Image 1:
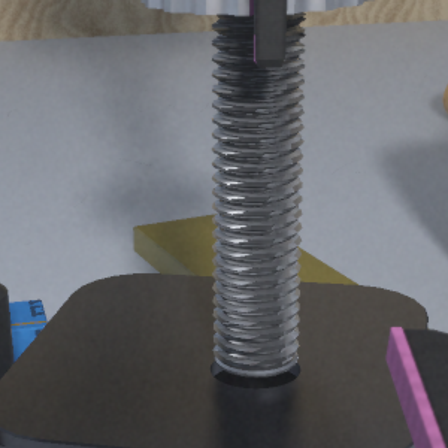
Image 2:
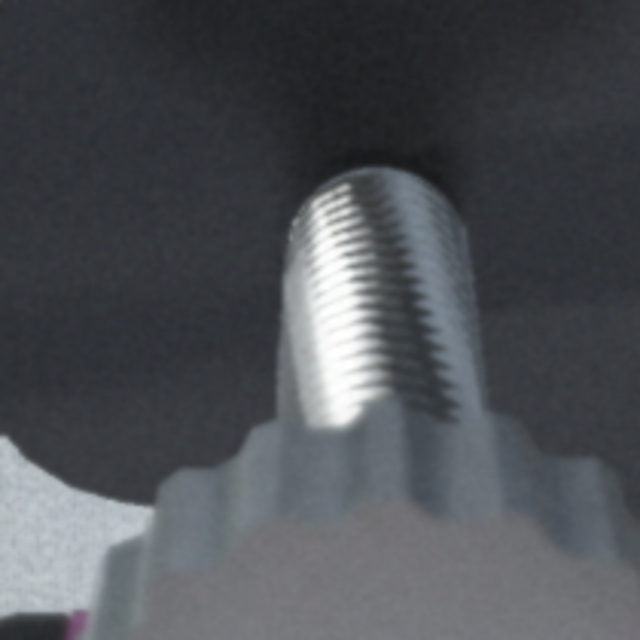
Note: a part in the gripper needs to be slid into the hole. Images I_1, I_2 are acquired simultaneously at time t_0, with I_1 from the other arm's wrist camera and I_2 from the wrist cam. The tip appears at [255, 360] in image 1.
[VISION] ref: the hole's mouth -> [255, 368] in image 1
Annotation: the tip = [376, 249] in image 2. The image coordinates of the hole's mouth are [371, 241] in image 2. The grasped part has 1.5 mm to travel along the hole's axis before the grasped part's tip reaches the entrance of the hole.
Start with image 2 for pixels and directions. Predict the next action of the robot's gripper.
It's lined up and straight, so push it straight in.
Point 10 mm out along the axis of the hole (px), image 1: [255, 319]
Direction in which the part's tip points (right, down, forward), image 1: [0.04, 0.91, 0.42]
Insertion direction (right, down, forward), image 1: [0.04, 0.91, 0.42]
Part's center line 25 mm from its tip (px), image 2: [381, 381]
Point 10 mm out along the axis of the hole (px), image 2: [373, 289]
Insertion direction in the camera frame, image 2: [0.00, -0.57, 0.82]
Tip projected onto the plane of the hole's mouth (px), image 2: [376, 242]
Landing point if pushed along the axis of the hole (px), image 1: [255, 367]

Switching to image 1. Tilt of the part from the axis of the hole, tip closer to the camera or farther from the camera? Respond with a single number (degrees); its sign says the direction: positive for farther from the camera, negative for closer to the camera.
0
